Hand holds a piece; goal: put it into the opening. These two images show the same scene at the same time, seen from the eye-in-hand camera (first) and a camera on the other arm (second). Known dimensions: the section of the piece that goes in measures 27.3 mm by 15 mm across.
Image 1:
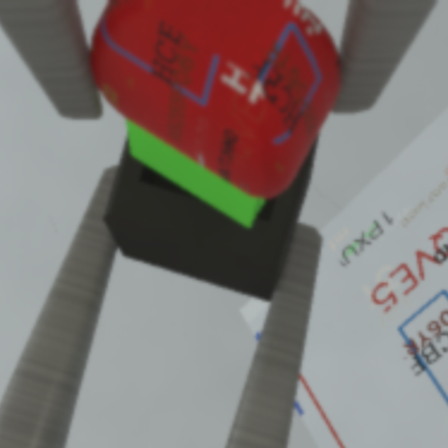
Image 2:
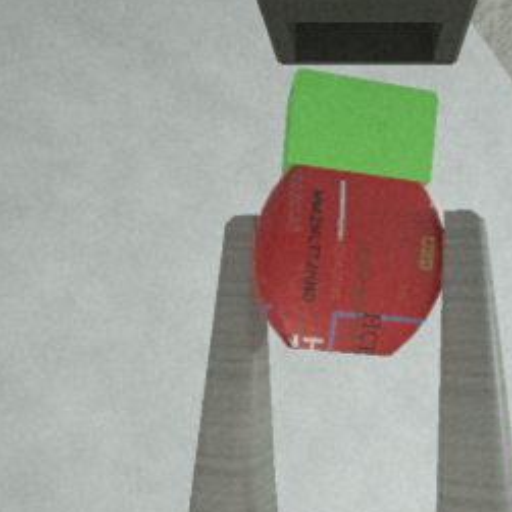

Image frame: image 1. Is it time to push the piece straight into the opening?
No. Tilt the piece's rear end 5° left and 2° to the far side, pivoting on its tip. Twist it 12° counterclockwise, as seen from its rear end. Shift the piece 1.4 mm right and 4.7 mm to the far side. Then slide it straight in.
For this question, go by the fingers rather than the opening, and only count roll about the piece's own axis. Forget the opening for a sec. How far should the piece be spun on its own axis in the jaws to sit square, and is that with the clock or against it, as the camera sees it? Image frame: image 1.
31 degrees against the clock
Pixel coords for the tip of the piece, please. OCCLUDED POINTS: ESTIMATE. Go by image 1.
[209, 160]
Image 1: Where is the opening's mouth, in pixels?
[215, 161]
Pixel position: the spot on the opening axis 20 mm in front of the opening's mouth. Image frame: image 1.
[211, 114]
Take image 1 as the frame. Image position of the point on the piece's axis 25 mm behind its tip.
[213, 100]
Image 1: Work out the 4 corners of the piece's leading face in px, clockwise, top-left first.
[170, 92], [282, 163], [247, 226], [135, 157]
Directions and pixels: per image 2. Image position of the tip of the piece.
[361, 92]
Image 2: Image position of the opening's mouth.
[364, 42]
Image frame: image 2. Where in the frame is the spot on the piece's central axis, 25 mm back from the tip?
[349, 219]
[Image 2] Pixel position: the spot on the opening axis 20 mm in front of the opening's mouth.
[364, 141]
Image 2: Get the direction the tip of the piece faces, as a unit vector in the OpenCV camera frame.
[0.09, -1.00, -0.02]
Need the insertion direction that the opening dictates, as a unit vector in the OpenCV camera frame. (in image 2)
[0.00, -1.00, -0.03]
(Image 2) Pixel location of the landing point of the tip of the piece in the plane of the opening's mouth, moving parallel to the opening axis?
[361, 31]
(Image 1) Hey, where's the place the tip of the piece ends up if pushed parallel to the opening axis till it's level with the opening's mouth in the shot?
[212, 184]
